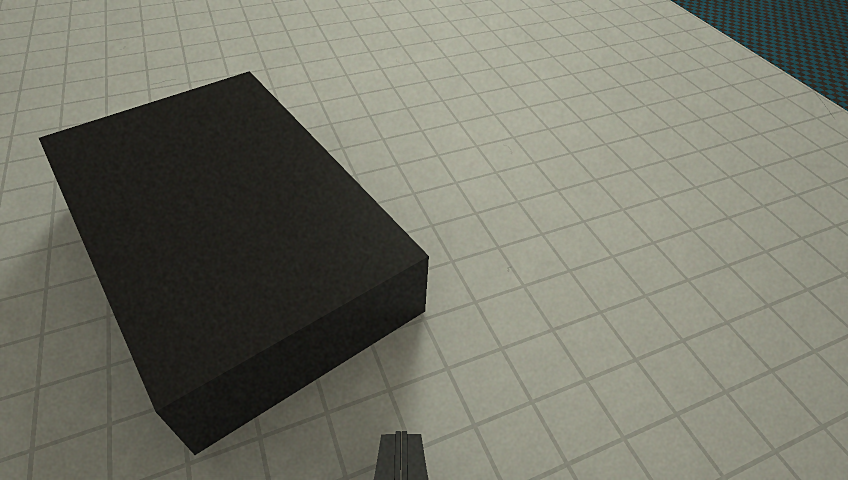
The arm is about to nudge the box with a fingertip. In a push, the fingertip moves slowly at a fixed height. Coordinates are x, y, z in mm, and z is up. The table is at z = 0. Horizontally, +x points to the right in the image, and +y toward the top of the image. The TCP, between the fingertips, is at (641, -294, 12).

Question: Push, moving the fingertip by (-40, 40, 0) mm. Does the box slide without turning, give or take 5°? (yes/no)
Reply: yes

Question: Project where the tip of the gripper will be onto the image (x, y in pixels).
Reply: (274, 314)
